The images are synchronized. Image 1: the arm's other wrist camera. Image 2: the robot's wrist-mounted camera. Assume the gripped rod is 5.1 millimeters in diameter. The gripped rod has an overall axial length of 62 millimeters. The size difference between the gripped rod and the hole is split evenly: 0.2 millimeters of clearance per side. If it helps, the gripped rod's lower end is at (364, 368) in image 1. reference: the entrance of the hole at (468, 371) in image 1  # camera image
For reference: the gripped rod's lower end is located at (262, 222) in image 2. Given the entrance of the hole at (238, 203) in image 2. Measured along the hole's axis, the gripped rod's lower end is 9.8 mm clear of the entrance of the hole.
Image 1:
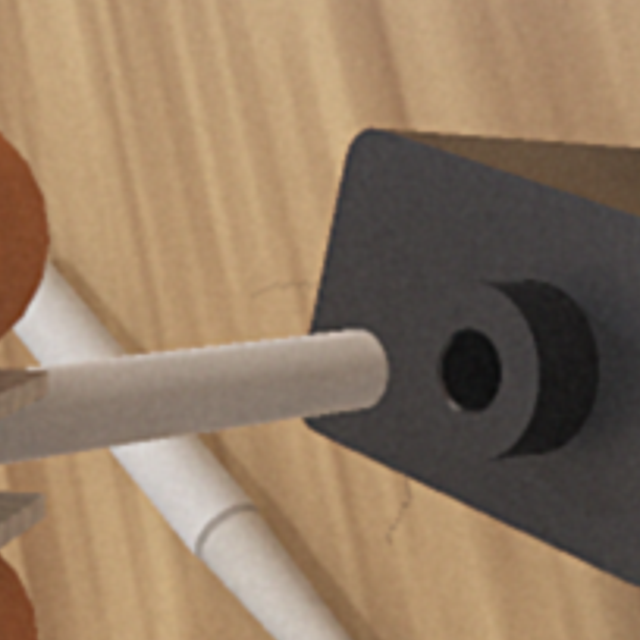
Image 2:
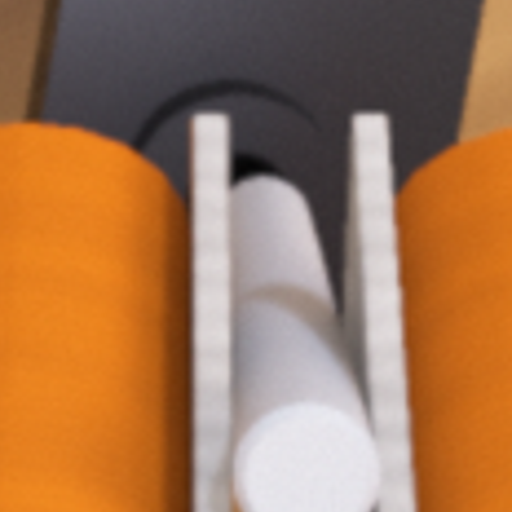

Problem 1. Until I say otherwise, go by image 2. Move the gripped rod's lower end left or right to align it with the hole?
Left

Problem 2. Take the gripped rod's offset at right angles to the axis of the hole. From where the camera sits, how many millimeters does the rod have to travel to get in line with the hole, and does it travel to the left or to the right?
0.6 mm, to the left

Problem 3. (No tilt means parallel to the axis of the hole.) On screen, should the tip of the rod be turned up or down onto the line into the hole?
up

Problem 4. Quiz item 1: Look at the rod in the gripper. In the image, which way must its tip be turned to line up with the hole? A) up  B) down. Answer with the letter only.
A

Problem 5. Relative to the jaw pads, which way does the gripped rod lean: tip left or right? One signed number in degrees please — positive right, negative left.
0

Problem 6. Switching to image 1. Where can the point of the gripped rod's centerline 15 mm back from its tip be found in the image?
(182, 393)

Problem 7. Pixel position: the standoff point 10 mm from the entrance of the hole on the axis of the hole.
(368, 379)

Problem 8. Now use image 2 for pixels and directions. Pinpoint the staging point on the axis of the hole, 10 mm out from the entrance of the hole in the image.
(251, 234)

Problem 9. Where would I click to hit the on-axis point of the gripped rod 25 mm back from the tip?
(275, 300)

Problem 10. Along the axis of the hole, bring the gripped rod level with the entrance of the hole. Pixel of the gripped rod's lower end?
(248, 193)

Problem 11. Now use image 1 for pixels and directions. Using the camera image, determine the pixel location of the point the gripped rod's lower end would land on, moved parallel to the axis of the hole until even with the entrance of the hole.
(463, 361)
